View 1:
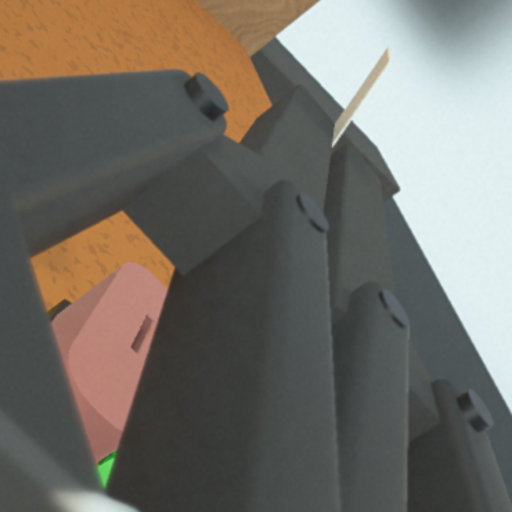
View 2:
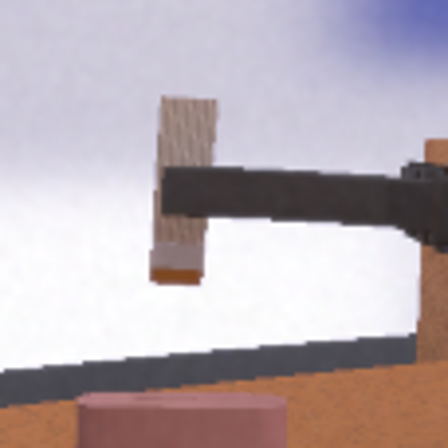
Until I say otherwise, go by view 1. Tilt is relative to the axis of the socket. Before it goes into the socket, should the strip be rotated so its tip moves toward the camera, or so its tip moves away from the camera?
It should be rotated so its tip moves toward the camera.
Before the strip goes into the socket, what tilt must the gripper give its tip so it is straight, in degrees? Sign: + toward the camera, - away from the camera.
+8°
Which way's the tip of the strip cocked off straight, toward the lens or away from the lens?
Away
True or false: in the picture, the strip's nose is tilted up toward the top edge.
False
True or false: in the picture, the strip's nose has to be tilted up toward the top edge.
True
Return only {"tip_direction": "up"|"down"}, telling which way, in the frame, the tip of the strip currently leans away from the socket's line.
{"tip_direction": "down"}
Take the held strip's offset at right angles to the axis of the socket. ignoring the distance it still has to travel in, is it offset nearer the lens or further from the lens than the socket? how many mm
nearer the lens, 1.8 mm
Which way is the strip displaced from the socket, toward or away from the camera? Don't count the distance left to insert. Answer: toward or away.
toward
